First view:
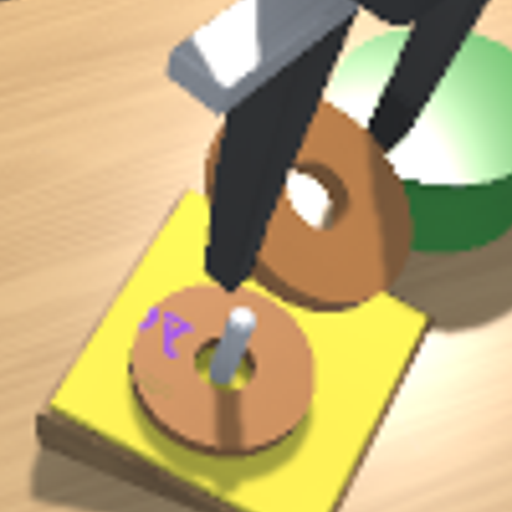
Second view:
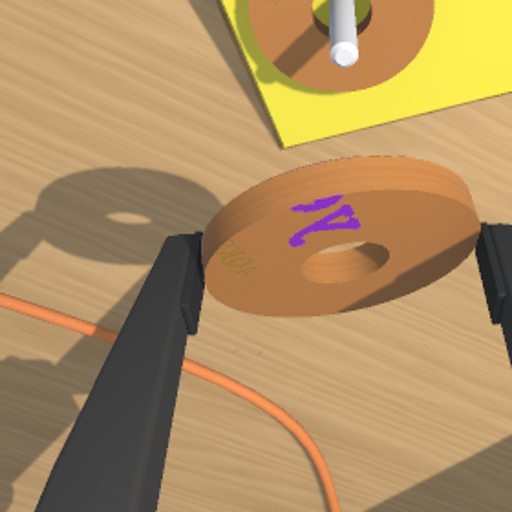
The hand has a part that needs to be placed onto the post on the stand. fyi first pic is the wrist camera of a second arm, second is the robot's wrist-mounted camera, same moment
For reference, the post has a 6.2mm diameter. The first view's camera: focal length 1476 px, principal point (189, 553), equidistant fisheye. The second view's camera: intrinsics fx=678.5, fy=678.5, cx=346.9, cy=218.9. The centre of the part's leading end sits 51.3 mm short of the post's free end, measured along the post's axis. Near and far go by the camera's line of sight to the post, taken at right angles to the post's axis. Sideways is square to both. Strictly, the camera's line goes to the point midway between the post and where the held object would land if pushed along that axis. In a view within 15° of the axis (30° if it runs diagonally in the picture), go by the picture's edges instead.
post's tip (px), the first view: (243, 317)
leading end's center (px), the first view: (302, 206)
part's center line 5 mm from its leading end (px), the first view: (317, 196)
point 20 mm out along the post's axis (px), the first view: (262, 271)
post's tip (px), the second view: (344, 57)
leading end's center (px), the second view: (338, 232)
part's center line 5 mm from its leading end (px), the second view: (344, 259)
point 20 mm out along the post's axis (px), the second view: (346, 108)
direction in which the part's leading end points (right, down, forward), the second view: [-0.19, -0.87, 0.46]
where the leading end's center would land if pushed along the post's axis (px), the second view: (334, 72)
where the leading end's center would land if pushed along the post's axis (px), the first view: (249, 334)
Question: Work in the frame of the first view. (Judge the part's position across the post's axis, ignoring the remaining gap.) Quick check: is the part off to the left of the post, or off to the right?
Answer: It's off to the right.
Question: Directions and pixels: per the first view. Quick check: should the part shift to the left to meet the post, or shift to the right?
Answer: It should shift to the left.
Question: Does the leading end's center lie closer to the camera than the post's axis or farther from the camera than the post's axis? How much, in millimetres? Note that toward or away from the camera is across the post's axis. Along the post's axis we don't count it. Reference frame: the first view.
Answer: closer, 4 mm
